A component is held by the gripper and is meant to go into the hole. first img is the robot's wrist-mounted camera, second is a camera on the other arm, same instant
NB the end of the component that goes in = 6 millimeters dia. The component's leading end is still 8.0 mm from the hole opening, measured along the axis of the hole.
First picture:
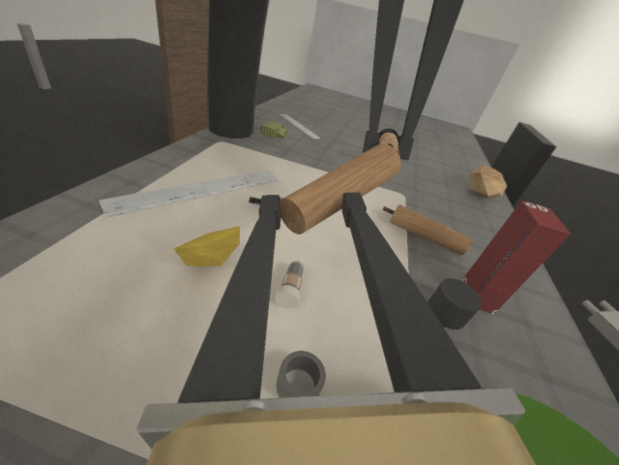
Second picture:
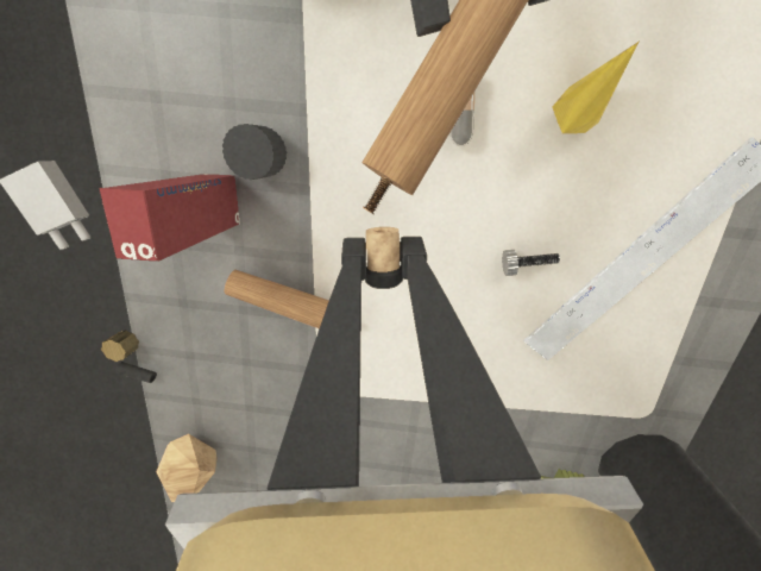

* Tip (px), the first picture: [396, 154]
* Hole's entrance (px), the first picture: [388, 148]
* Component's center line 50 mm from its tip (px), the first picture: [353, 180]
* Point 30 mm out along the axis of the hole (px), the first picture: [390, 164]
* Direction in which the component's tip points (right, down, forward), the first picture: [0.71, -0.47, 0.53]
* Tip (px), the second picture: [368, 211]
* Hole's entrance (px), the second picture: [382, 230]
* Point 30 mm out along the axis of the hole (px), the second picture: [379, 154]
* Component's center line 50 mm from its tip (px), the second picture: [435, 99]
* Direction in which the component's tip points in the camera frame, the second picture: [-0.53, 0.83, 0.19]
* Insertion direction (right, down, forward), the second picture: [0.04, 0.93, 0.37]
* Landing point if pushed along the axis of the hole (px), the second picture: [369, 230]
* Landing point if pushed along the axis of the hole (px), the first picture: [395, 150]
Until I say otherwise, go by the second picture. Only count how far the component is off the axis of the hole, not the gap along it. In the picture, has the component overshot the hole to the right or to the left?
It has overshot to the left.
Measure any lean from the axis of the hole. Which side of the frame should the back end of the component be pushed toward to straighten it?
Left
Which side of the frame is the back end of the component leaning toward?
Right
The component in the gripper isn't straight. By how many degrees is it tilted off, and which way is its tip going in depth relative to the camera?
8°, tip toward the camera
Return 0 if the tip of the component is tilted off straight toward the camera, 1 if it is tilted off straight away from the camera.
0
